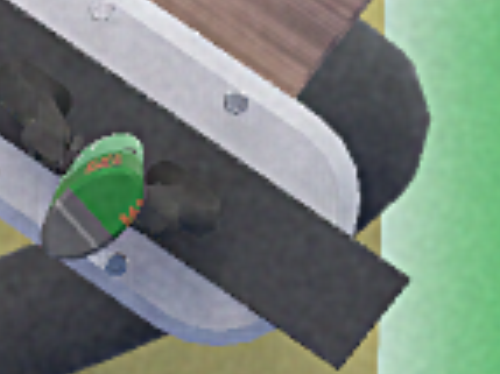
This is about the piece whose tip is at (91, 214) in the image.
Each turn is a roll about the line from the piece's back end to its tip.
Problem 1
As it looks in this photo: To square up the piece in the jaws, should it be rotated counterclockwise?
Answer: yes
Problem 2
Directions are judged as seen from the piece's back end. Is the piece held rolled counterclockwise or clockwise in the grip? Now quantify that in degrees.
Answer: counterclockwise, 13°
